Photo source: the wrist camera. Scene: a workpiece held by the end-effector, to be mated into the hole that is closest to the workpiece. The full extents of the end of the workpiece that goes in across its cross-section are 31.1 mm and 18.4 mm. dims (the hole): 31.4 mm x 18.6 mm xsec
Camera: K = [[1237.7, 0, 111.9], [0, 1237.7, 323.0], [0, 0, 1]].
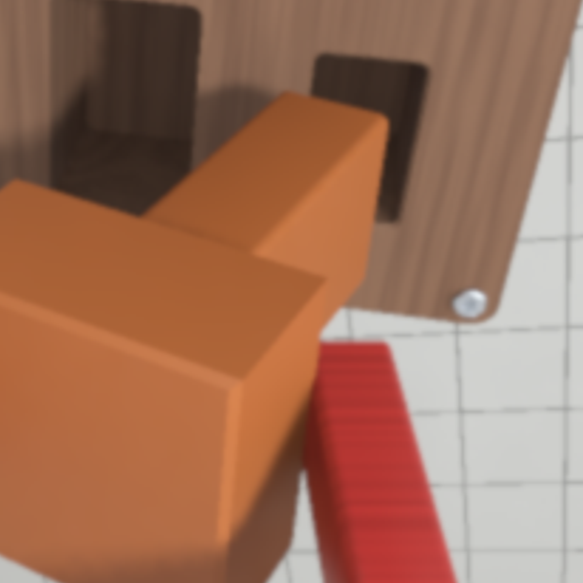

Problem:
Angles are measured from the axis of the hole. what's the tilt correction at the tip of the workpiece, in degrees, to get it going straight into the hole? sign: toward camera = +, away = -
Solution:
+2°
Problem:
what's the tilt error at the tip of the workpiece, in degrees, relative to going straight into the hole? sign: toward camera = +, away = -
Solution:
-2°
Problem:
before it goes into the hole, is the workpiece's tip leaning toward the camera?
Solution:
no
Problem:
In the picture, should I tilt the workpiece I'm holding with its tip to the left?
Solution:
Yes
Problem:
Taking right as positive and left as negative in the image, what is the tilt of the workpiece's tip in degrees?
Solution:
21°
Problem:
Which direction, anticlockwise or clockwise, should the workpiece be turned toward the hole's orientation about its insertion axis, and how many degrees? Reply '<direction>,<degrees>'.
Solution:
clockwise,2
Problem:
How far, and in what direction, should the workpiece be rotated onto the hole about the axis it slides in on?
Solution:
2 degrees clockwise
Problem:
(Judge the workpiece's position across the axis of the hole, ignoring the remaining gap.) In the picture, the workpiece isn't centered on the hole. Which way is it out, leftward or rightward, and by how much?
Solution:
Leftward, 5.2 mm
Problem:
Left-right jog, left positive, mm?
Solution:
-5.2 mm
